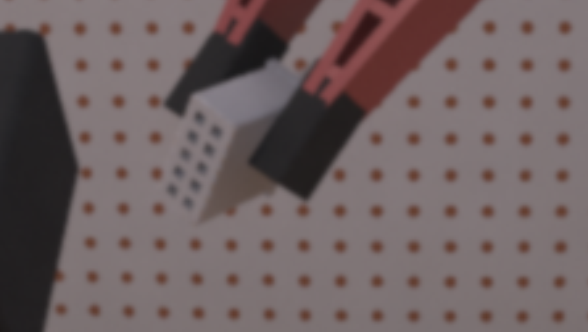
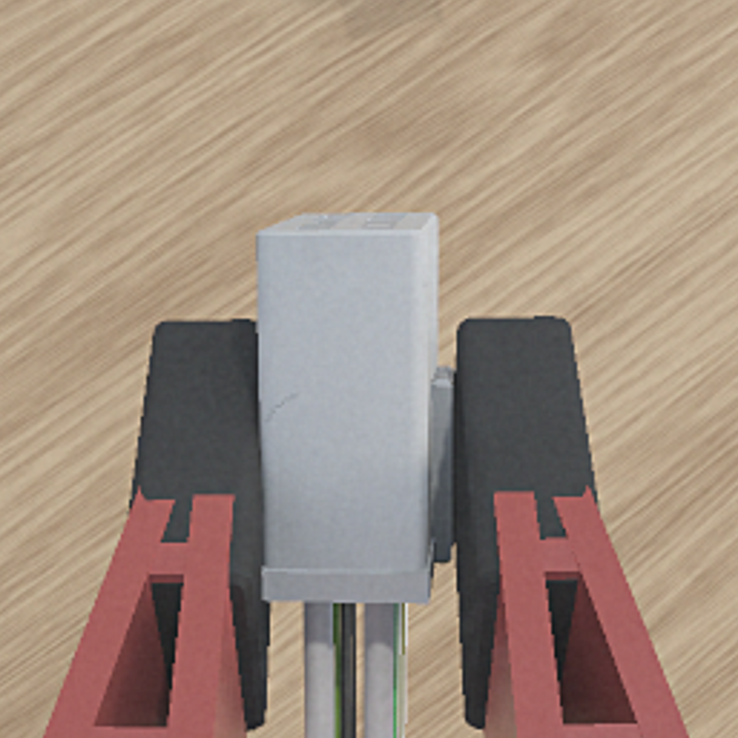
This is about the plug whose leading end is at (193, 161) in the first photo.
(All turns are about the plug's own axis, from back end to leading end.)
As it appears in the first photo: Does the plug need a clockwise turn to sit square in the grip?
no
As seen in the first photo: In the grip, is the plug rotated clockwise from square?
yes
